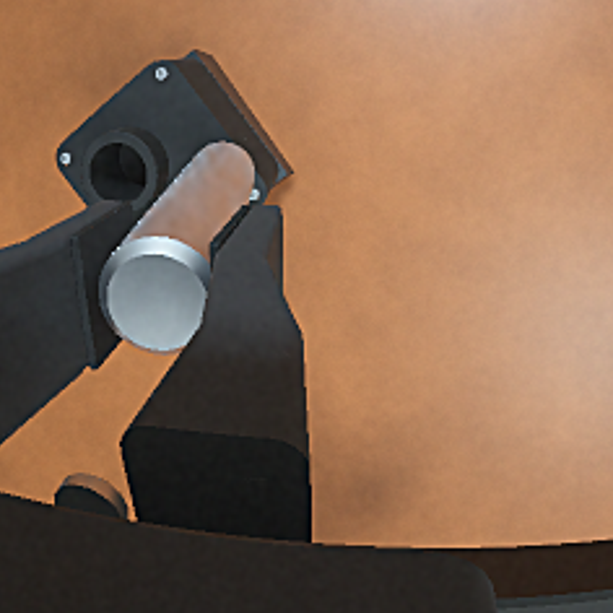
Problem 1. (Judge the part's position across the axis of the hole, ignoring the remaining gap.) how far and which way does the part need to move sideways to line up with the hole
37 mm left

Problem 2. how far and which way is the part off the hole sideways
37 mm right

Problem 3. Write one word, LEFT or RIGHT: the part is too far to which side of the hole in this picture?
RIGHT

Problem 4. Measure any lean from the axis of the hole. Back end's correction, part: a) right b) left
b

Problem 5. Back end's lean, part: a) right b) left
a

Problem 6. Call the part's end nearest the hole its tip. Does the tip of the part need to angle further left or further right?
Further right
